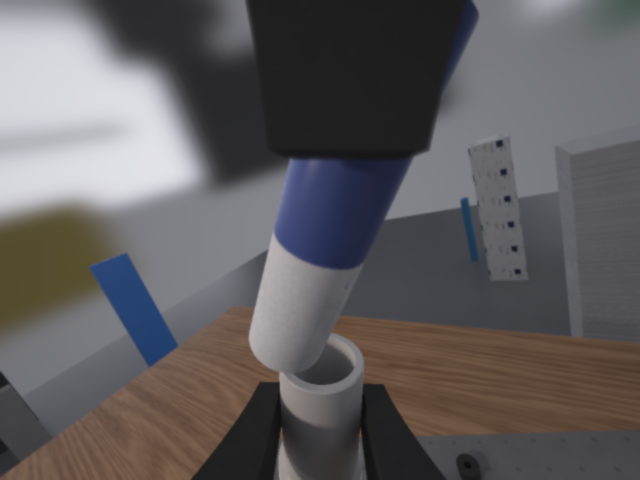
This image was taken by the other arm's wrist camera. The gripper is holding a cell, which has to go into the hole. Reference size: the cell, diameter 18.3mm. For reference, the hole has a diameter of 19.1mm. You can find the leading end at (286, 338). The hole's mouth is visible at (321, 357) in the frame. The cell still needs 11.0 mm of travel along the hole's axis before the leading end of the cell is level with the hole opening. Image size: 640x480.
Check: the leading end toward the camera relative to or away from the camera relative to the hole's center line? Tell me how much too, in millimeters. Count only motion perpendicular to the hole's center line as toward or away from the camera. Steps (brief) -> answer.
Leading end at (286, 338), hole at (321, 357)
Gap along the axis ≈ 11.0 mm
Pushed straight in, it lands at (288, 374)
Its miss has a component of 16.1 px toward the camera
Scale that way ≈ 2.76 px/mm
Offset = 16.1 / 2.76 = 5.8 mm
Answer: Toward, 5.8 mm
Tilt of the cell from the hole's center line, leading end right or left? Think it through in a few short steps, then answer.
Leading end at (286, 338)
30 mm back along its center line: (322, 236)
If it were straight, that would be at (282, 217)
The difference has a component of 39.6 px right
At about 4.97 px/mm, that's 39.6 / 4.97 = 8.0 mm
Its rear end leans asin(8.0 / 30) = 15° that way, so its leading end points left
Answer: Left
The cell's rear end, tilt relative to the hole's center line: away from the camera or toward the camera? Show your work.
If it were straight, the cell would be seen about 54° from end-on
It's seen about 39° from end-on
Its rear end leans 54 - 39 = 15° toward the camera, so its leading end points away from the camera
Answer: Toward
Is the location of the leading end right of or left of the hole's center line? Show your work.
Leading end at (286, 338), hole at (321, 357)
Gap along the axis ≈ 11.0 mm
Pushed straight in, it lands at (288, 374)
Its miss has a component of 33.6 px left
Scale that way ≈ 3.72 px/mm
Offset = 33.6 / 3.72 = 9.0 mm
Answer: Left
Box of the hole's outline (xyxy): [287, 336, 355, 384]
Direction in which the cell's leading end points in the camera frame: [-0.29, 0.83, 0.48]
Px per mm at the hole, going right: 3.5
